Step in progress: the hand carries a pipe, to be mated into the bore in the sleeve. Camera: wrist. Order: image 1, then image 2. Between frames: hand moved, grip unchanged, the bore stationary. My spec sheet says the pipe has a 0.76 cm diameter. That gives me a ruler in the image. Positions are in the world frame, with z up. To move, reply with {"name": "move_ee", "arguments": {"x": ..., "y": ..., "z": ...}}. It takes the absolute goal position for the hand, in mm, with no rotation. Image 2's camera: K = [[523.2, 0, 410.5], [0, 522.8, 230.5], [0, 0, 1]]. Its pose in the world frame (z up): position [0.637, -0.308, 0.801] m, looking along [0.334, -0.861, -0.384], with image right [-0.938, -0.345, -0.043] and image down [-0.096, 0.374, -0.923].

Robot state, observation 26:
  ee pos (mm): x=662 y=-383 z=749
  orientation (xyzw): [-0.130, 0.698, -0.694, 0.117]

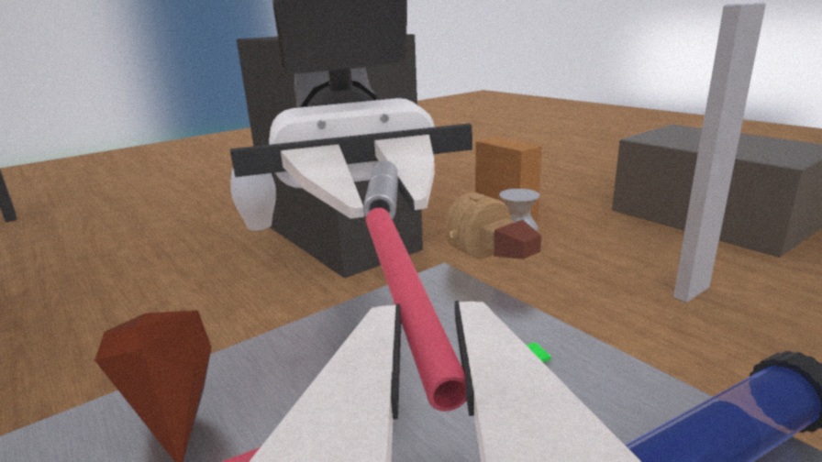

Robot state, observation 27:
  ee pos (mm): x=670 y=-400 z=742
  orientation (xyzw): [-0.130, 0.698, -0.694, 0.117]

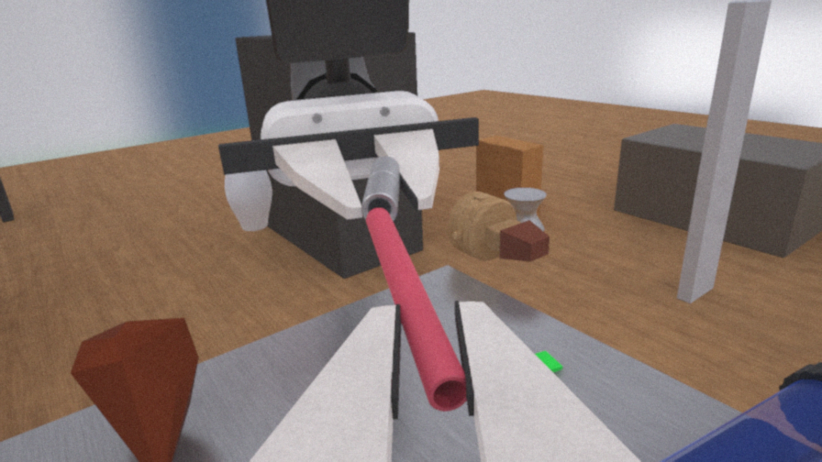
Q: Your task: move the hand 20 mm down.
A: {"name": "move_ee", "arguments": {"x": 670, "y": -400, "z": 722}}
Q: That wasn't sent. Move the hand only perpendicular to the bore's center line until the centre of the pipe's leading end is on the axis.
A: {"name": "move_ee", "arguments": {"x": 670, "y": -400, "z": 742}}
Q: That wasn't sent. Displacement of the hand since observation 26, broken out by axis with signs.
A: x=8 y=-17 z=-7
